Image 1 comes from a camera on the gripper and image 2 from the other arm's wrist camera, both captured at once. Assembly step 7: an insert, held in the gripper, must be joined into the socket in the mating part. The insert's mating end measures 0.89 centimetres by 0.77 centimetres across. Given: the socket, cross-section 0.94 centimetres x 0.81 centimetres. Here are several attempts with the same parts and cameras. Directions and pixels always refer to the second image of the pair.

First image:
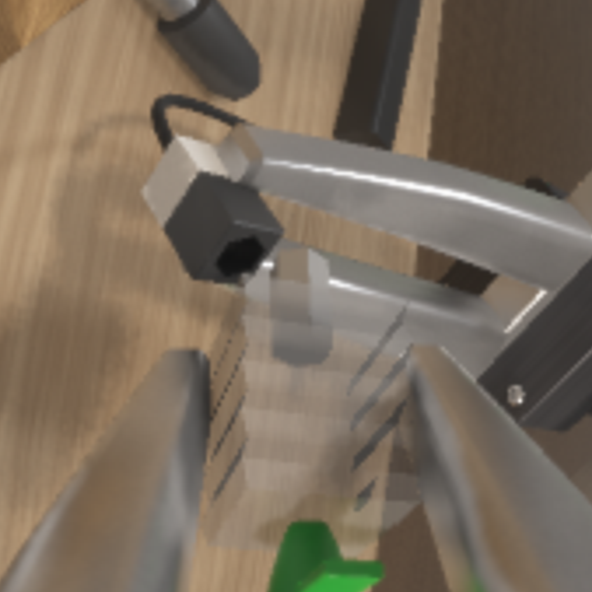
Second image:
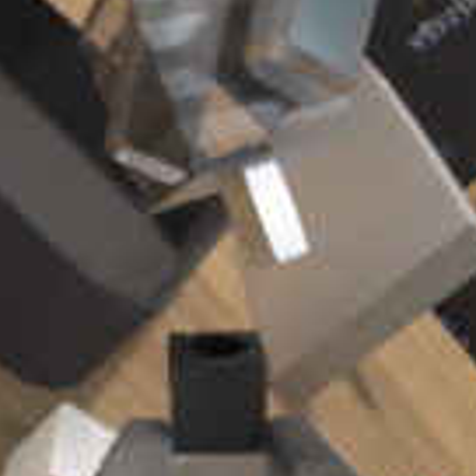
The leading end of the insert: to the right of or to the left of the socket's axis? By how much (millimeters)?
right, 8.5 mm
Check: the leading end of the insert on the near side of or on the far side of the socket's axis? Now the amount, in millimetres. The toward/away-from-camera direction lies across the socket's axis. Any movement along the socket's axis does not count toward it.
far side, 1.3 mm

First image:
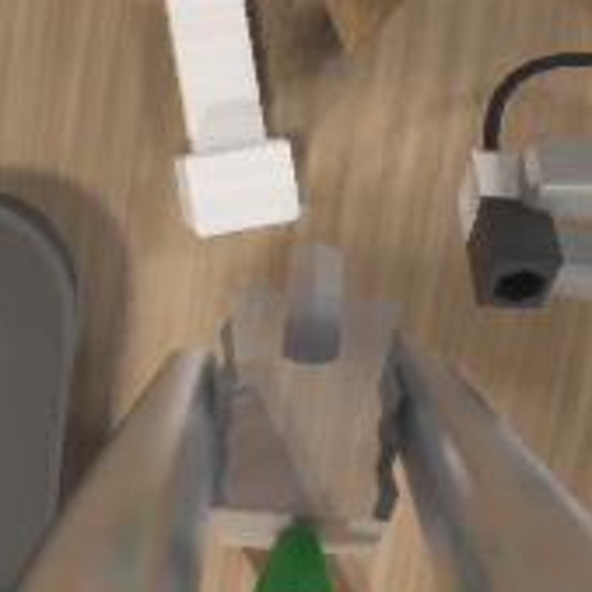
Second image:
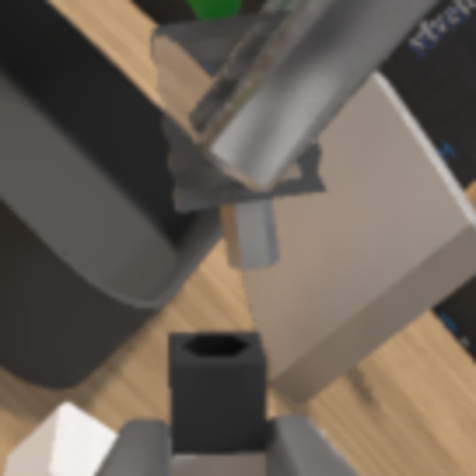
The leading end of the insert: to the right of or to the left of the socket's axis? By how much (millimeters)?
right, 5.8 mm
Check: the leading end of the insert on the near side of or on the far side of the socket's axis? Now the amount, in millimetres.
far side, 34.2 mm

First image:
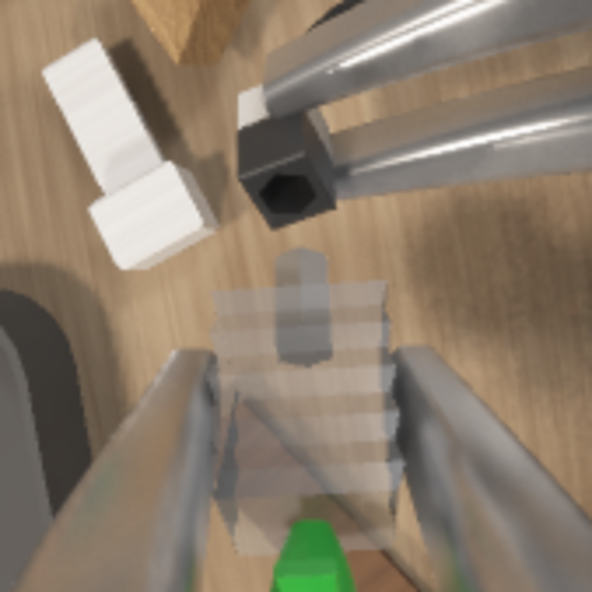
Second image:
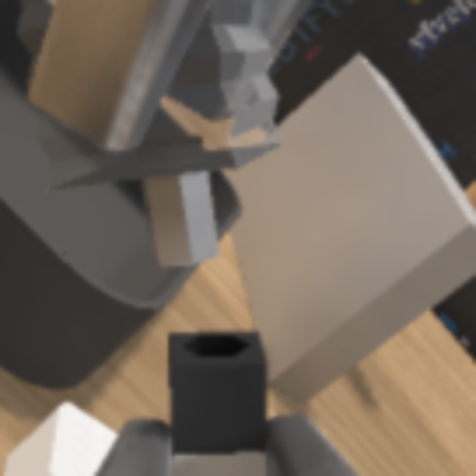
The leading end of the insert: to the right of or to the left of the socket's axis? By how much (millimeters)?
left, 3.7 mm
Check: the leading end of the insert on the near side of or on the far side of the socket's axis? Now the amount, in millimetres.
near side, 0.2 mm
